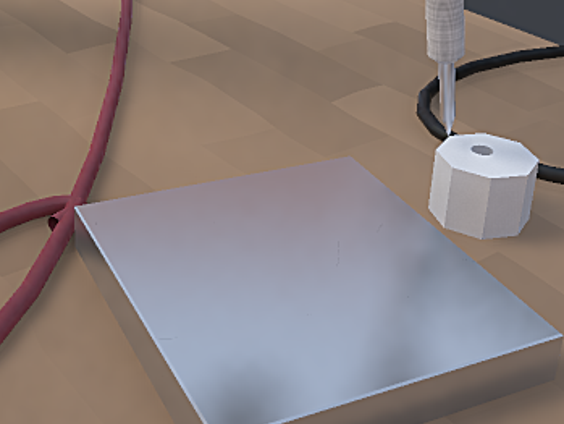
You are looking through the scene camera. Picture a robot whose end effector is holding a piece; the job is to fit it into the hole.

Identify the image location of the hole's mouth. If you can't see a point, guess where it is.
(482,150)
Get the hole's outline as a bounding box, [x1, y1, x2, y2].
[471, 145, 493, 155]
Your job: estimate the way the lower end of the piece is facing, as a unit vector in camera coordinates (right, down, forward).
[0.10, 0.86, 0.51]
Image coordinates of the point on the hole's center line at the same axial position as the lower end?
(483,141)
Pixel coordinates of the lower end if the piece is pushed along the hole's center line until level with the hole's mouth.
(447,143)
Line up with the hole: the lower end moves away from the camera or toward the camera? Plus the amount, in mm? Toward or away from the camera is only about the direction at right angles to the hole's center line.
1.6 mm toward
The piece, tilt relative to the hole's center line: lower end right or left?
right
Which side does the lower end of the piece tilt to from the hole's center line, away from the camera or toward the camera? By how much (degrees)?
9° away
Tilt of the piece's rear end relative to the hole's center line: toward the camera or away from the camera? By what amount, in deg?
9° toward
